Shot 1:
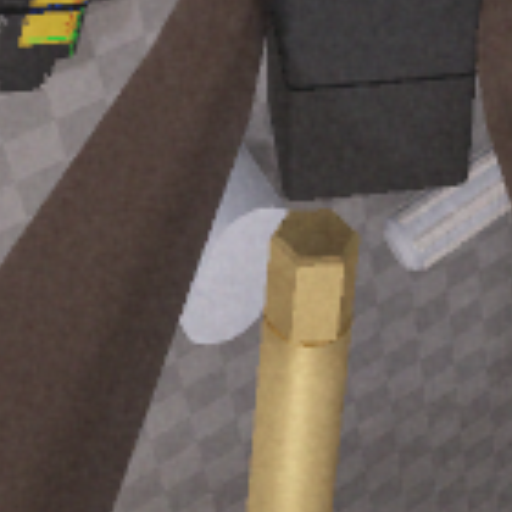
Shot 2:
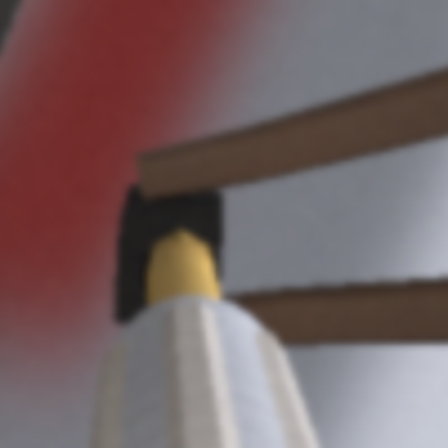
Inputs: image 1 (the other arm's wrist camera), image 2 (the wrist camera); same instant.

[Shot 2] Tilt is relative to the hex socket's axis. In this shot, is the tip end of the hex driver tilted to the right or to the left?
It's tilted to the left.
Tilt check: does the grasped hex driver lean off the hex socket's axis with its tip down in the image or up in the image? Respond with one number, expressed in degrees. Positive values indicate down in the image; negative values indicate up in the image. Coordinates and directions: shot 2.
+3.5
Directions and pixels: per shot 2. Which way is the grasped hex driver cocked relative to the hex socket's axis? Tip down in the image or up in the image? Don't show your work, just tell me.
Down
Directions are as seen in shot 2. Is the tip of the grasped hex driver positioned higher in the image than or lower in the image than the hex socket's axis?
Higher
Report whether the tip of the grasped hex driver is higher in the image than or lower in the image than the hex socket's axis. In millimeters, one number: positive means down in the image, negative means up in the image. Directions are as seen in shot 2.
-4.9
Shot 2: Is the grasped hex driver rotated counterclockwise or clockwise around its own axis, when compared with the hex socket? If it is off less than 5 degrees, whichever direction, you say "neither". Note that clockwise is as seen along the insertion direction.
neither
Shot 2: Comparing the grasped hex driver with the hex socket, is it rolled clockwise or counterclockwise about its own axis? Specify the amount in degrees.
0.5 degrees counterclockwise
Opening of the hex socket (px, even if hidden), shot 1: x=363, y=136
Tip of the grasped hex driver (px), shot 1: x=315, y=232
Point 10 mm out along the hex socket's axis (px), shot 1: x=360, y=214
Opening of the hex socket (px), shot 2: x=168, y=273
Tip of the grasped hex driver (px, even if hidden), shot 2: x=179, y=259
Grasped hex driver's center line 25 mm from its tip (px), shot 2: x=183, y=294
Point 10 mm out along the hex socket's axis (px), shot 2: x=166, y=290
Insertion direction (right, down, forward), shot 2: [-0.01, -0.20, 0.98]
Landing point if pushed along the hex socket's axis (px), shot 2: x=181, y=244
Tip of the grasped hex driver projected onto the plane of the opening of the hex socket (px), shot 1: x=317, y=152
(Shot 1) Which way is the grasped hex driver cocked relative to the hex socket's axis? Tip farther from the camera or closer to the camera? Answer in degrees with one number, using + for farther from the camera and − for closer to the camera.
+3.0
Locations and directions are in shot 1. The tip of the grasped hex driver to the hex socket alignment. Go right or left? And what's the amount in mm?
4.6 mm right
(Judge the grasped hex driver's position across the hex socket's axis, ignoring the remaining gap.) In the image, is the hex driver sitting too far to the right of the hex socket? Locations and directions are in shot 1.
No
